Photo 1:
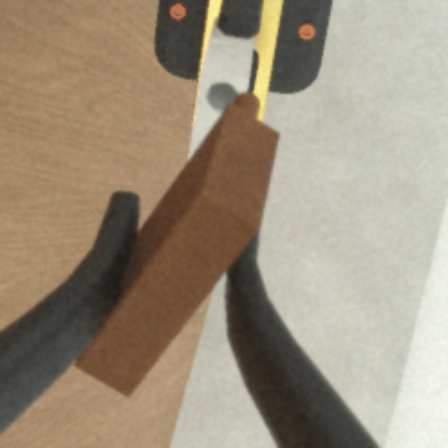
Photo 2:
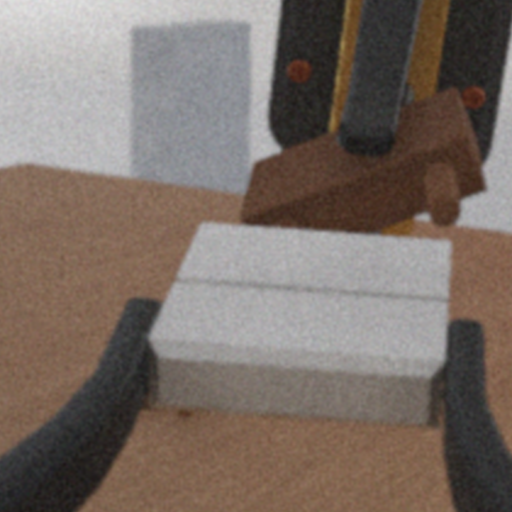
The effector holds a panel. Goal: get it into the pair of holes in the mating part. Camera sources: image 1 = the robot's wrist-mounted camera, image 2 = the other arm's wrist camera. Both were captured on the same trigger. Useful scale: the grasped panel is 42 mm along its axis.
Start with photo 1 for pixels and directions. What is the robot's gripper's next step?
Tilt the panel's tail end 3° right and 4° closer to the camera, pivoting on its tip. Twist it 24° counterclockwise, as seen from its tail end. Move the panel 4.2 mm farther from the camera. Then slide it straight in.
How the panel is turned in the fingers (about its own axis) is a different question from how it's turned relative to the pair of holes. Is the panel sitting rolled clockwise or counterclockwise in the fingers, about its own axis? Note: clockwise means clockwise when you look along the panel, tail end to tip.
Clockwise
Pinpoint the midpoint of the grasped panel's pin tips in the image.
[210, 153]
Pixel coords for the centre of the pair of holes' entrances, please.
[212, 157]
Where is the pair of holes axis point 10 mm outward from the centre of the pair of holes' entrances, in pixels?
[208, 182]
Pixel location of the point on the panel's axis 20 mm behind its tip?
[191, 214]
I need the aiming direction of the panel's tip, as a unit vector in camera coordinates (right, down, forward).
[0.11, -0.37, 0.92]
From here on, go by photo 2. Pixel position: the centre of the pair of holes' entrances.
[324, 262]
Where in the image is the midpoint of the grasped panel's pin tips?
[362, 242]
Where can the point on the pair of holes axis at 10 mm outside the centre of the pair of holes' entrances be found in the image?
[332, 230]
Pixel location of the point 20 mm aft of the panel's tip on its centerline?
[363, 193]
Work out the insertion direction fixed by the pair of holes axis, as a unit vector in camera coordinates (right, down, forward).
[-0.03, 0.33, -0.94]
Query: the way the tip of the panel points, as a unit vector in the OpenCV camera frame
[0.04, 0.27, -0.96]
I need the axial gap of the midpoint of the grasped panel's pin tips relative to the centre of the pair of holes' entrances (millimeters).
7.8
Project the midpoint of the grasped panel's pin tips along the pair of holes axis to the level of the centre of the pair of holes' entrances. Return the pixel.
[358, 267]
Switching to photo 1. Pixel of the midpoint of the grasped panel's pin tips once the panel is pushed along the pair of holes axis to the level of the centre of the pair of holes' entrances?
[214, 135]
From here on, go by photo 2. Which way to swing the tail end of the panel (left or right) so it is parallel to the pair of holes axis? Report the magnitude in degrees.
3° right
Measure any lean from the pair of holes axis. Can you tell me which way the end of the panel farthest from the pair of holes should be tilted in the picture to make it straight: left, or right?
Right
